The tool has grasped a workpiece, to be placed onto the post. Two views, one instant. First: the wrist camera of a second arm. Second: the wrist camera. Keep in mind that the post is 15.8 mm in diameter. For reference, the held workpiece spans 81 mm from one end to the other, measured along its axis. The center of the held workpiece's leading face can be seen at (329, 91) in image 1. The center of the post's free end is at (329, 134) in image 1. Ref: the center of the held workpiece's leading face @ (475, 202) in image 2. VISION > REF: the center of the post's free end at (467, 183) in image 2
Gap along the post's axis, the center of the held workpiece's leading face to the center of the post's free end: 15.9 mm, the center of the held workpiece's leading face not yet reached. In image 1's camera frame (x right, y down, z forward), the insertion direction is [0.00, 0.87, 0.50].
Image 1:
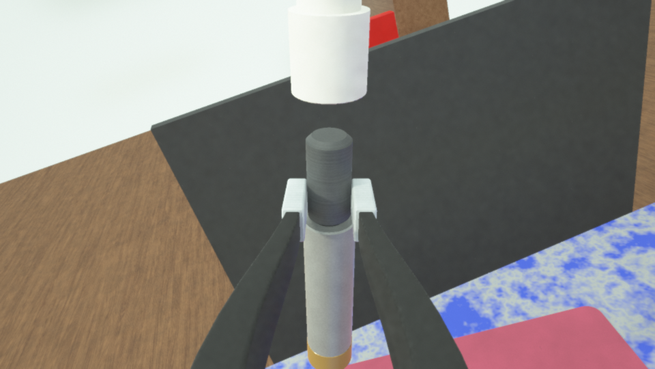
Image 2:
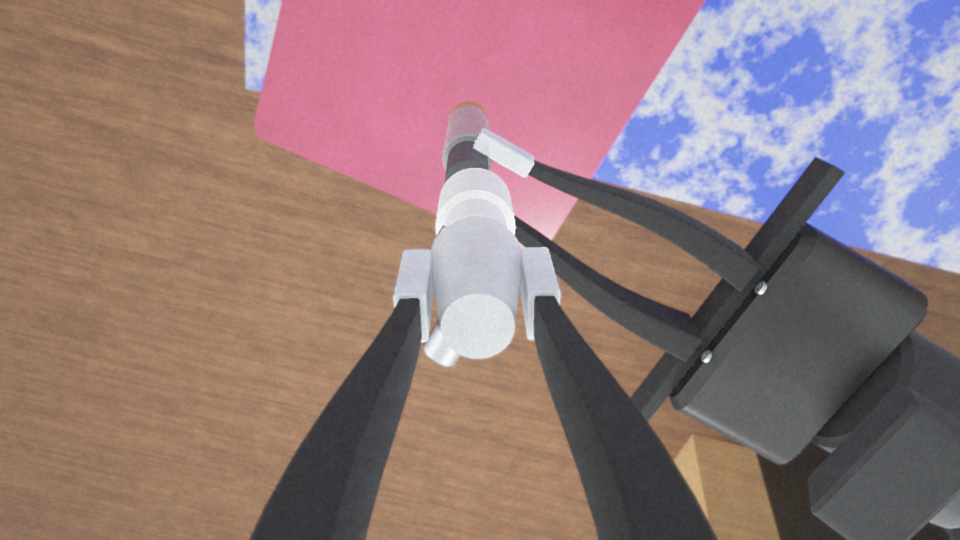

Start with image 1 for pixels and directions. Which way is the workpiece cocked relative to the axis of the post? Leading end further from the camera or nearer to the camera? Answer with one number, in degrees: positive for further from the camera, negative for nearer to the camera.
0

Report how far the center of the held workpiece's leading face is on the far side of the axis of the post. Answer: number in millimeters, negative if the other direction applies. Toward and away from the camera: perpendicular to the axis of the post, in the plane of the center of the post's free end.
-3.0

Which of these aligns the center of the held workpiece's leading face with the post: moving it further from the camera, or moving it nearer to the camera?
further
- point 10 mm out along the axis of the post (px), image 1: (329, 106)
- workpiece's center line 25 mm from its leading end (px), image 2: (475, 229)
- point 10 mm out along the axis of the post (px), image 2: (467, 192)
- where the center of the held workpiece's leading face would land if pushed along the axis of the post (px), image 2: (474, 187)
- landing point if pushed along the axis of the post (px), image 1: (329, 138)
